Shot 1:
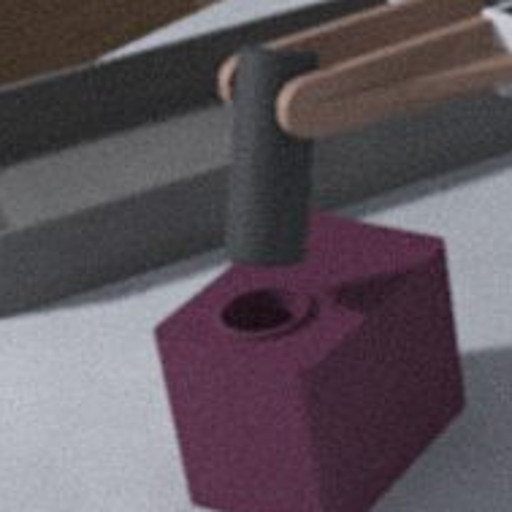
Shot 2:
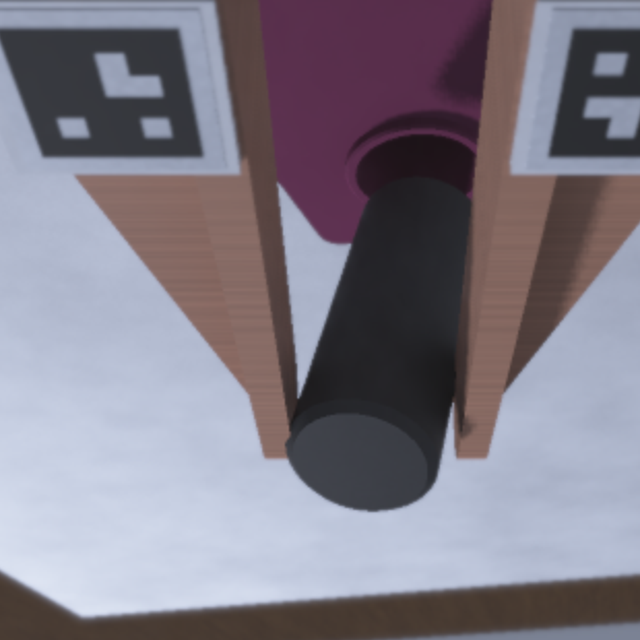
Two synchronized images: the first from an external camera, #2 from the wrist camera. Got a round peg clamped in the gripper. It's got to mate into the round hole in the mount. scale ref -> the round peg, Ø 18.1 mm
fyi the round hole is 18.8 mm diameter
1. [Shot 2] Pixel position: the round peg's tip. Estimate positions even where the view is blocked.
(423, 228)
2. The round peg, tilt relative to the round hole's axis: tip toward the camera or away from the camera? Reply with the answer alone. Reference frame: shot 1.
Toward
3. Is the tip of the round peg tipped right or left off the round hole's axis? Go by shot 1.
Left
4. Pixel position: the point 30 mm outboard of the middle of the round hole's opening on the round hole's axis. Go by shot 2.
(427, 352)
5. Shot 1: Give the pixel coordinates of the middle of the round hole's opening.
(262, 309)
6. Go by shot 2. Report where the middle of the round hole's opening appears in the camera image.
(418, 174)
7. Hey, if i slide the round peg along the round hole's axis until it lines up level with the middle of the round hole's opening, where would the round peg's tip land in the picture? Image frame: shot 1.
(273, 304)
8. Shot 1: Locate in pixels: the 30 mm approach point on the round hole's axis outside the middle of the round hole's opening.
(241, 194)
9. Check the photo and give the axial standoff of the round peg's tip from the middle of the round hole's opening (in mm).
11.4 mm
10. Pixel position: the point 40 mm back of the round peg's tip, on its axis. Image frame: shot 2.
(372, 415)
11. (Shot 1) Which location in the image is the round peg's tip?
(265, 262)
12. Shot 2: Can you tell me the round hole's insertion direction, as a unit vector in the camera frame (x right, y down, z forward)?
[-0.03, -0.93, 0.37]
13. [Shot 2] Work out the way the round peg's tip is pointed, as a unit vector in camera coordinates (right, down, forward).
[0.18, -0.71, 0.68]
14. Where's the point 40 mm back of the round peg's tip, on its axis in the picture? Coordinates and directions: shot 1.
(276, 86)
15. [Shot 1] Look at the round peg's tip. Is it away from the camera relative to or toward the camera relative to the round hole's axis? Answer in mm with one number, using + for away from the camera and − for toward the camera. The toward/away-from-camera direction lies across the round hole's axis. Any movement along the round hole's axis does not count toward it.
+1.2
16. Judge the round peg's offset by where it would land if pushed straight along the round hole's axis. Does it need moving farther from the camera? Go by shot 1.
No.
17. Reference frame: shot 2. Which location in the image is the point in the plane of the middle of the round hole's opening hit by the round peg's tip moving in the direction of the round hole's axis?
(420, 162)
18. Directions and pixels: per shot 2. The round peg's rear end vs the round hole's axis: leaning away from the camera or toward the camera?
Toward
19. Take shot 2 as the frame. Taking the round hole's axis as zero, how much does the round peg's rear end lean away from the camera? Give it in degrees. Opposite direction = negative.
-23
